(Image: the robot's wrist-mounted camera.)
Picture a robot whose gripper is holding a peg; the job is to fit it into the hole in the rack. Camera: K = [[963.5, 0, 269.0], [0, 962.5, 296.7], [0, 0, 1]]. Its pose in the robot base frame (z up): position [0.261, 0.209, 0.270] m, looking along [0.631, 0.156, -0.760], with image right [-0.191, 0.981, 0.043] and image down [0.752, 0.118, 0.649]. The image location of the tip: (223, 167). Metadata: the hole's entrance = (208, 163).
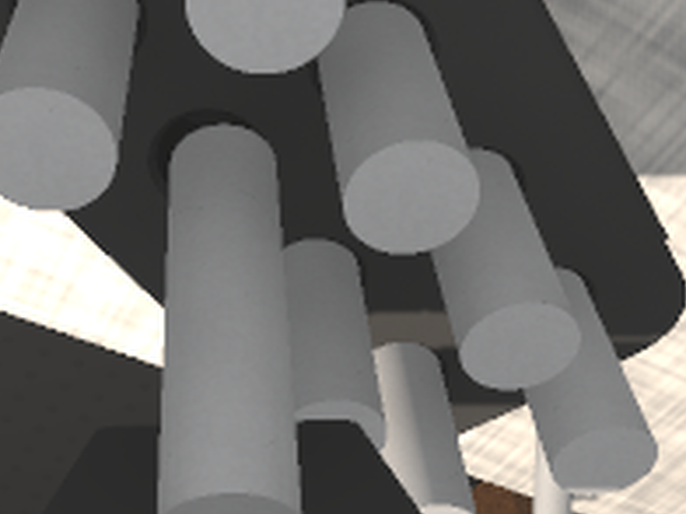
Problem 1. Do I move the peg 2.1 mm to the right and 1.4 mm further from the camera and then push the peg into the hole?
Not yet. That move goes the wrong way. Swing the peg's tail end 7.5° nearer to the camera, pivoting on its tip. Shift the peg 2.1 mm to the left and 1.4 mm further from the camera. Then slide it straight in.

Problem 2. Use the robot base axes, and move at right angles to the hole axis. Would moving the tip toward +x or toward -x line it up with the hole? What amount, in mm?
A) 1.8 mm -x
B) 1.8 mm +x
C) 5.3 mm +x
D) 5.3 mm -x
B

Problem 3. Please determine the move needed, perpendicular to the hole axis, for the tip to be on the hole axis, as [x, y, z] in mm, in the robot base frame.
[1.8, -1.8, 0.0]

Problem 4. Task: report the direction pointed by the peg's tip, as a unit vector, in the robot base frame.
[-0.13, -0.03, -0.99]
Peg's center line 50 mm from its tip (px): (228, 471)
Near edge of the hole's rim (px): (208, 116)
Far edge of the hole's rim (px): (209, 206)
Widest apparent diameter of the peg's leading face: 105 px
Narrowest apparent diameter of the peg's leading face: 80 px
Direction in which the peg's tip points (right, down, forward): [-0.04, -0.74, 0.67]
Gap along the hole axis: 3.3 mm
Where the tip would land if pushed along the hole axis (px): (223, 154)
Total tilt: 7.6°
